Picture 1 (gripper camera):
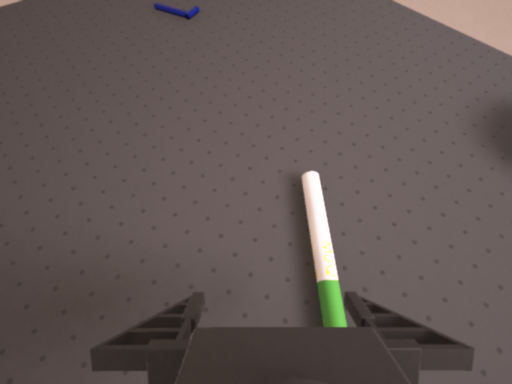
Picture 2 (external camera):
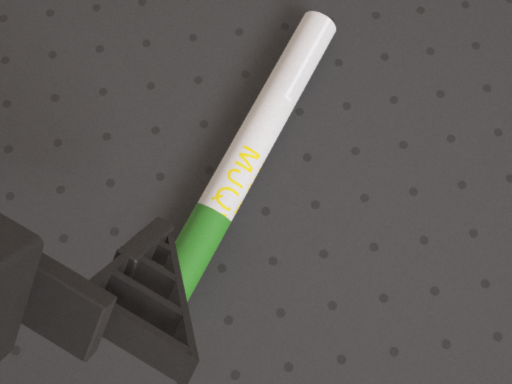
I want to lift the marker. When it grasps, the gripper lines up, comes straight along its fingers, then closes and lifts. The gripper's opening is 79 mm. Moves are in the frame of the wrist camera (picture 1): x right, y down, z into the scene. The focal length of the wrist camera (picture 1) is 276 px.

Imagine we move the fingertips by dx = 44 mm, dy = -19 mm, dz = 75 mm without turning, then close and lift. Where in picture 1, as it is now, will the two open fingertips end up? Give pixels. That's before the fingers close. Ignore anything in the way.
(273, 241) and (368, 241)

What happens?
It's held firmly, and lifts cleanly.

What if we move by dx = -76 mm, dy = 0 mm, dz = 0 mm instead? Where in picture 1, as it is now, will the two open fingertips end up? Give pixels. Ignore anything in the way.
(71, 298) and (210, 298)
